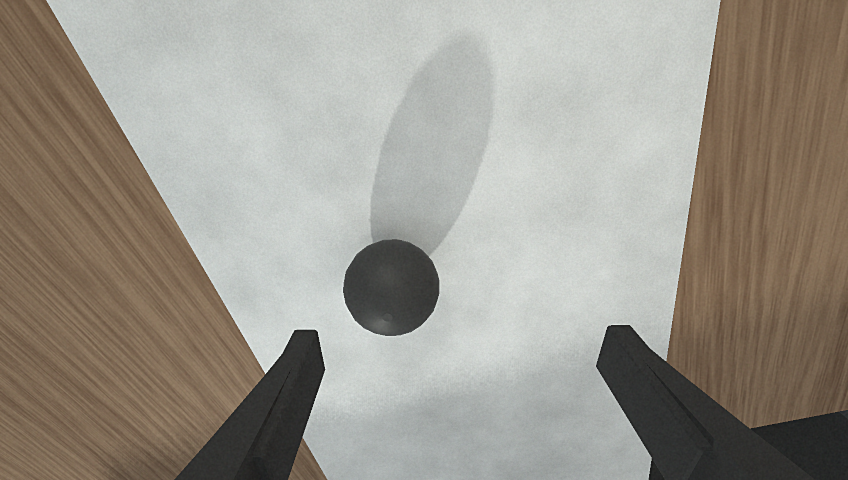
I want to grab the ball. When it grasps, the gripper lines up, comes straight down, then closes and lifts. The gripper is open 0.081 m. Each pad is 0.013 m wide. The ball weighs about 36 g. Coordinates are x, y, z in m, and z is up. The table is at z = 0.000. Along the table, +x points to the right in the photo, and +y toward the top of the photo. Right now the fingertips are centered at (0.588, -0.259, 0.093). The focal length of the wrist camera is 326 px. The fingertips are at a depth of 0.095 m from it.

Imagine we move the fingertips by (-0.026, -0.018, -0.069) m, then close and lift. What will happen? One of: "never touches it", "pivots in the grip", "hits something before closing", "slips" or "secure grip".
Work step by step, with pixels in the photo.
Open fingertips: (312, 277) and (472, 275)
Their height above the table: 0.024 m
Way in: clear.
The fingers overlap it by 0.024 m from their tips.
Width at the pads: 0.048 m
Once gripped, the pads press on it head-on.
Weight: about 36 g
Center of mass: (392, 286), 0.006 m horizontally from the middle of where it's gripped
The pads can hold that.
Answer: secure grip

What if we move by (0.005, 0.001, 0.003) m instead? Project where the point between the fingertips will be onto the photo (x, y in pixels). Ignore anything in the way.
(481, 352)

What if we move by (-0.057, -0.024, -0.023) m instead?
(302, 352)
